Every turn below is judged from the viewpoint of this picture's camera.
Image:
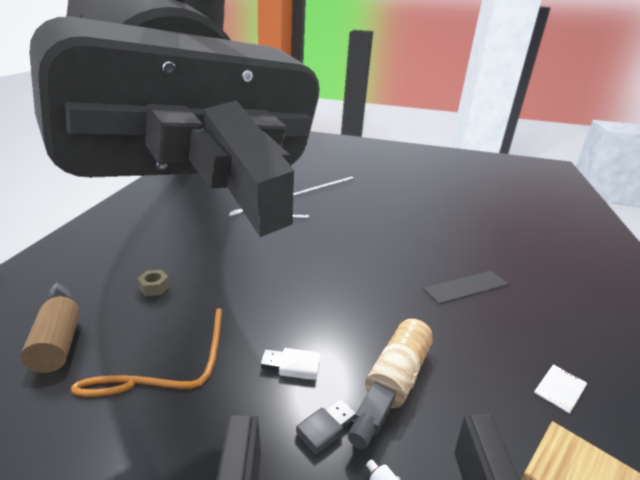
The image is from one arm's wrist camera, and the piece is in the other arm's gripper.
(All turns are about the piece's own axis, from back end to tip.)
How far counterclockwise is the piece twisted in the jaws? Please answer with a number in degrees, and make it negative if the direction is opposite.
18
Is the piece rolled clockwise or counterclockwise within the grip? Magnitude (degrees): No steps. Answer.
18° counterclockwise
